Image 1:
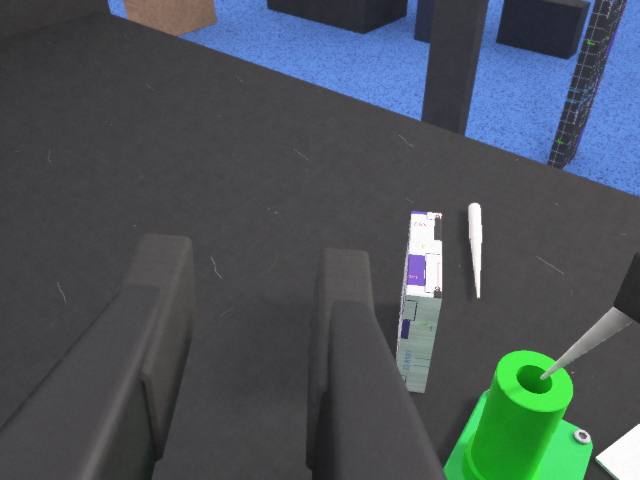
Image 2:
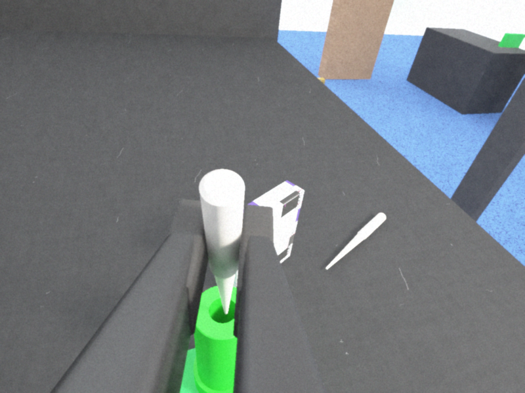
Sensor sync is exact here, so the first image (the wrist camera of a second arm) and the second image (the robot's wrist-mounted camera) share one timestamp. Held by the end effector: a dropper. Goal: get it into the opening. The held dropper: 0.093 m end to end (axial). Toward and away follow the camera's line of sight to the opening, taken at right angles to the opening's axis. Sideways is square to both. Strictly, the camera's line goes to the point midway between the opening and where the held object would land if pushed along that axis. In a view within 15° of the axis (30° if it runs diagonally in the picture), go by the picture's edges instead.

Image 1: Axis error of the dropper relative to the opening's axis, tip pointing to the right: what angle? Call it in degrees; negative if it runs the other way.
-16
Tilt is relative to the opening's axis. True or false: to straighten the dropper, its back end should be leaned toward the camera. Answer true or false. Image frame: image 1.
false
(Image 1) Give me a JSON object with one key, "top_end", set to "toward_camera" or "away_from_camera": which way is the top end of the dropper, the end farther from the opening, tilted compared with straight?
{"top_end": "toward_camera"}
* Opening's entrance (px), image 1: [534, 379]
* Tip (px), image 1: [542, 378]
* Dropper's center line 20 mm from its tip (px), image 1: [572, 354]
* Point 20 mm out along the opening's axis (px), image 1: [548, 341]
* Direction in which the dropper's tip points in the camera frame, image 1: [-0.15, 0.59, 0.80]
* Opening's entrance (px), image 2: [223, 310]
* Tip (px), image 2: [226, 312]
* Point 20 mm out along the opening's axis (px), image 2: [223, 282]
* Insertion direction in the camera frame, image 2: [-0.10, 0.76, 0.64]
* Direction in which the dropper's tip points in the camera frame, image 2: [-0.09, 0.54, 0.84]
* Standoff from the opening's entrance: 2 mm
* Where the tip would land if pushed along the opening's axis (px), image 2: [225, 314]
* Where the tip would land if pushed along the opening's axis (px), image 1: [540, 380]
